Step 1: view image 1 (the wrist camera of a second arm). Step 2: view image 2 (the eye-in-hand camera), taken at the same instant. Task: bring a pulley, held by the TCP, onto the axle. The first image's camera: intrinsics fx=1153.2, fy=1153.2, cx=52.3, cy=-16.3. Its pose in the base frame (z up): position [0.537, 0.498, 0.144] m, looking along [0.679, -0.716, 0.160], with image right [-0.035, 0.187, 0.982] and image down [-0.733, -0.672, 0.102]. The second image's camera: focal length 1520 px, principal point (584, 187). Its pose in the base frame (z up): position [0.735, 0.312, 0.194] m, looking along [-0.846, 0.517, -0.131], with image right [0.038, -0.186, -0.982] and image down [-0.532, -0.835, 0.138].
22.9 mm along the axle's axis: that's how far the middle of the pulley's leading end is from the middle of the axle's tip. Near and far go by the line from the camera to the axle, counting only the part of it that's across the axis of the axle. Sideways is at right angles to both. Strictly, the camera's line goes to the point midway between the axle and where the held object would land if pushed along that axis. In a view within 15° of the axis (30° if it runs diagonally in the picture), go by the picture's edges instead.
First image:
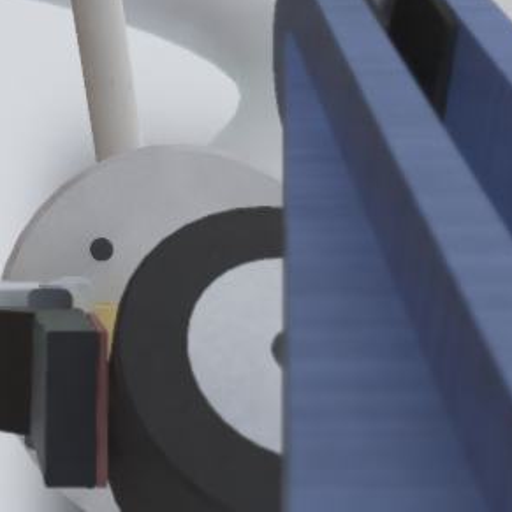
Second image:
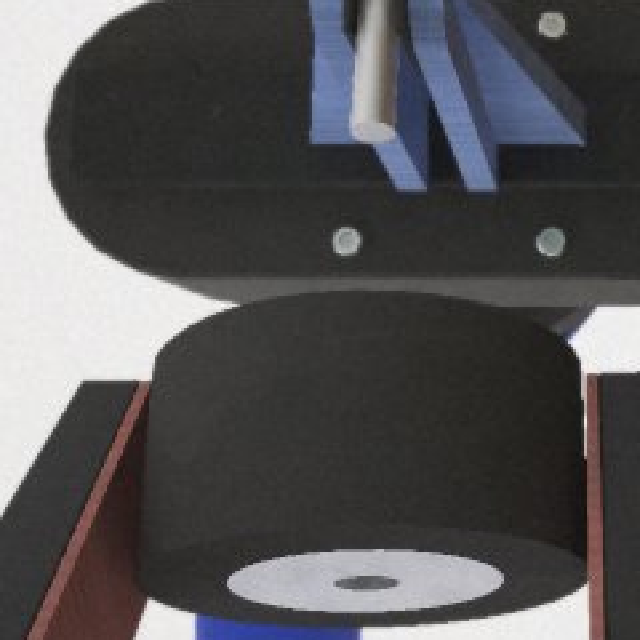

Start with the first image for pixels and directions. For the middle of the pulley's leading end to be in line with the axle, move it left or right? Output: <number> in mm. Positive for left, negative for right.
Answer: 3.0
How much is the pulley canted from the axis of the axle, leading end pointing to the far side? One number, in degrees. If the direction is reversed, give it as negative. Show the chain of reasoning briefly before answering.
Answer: Leading end at (297, 351)
20 mm back along its center line: (268, 436)
If it were straight, that would be at (272, 433)
The difference has a component of 4.0 px to the near side
At about 7.35 px/mm, that's 4.0 / 7.35 = 0.5 mm
Its rear end leans asin(0.5 / 20) = 1° that way, so its leading end points to the far side
Final answer: 1
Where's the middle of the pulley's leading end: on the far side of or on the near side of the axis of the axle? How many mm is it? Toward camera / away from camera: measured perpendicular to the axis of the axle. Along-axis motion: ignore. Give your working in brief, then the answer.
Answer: The first image: leading end at (297, 351), axle at (321, 170)
The second image: leading end at (371, 369), axle at (372, 132)
Let g be the gap along the axis, d the offset away from the first image's camera, and s the offset to the right in the first image
s ≈ 3.0 mm
In the first image it looks 20.5 mm out along the axis: 0.64 g - 0.77 d + 0.01 s = 20.5
In the second image it looks 23.8 mm out along the axis: 0.87 g - 0.43 d + 0.26 s = 23.8
Solving: g = 22.6 mm, d = -7.8 mm
Final answer: 7.8 mm to the near side
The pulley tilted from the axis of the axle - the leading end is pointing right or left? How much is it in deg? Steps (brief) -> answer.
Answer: Leading end at (297, 351)
20 mm back along its center line: (268, 436)
If it were straight, that would be at (272, 433)
The difference has a component of 3.5 px left
At about 8.29 px/mm, that's 3.5 / 8.29 = 0.4 mm
Its rear end leans asin(0.4 / 20) = 1° that way, so its leading end points right
Final answer: 1° right
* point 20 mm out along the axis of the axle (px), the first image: (291, 276)
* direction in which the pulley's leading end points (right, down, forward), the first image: [0.04, -0.74, -0.67]
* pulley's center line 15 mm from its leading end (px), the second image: (368, 517)
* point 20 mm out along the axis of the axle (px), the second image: (361, 311)
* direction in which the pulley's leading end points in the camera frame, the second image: [-0.04, -0.89, 0.45]
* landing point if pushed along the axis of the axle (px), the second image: (382, 170)
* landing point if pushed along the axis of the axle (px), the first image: (333, 235)
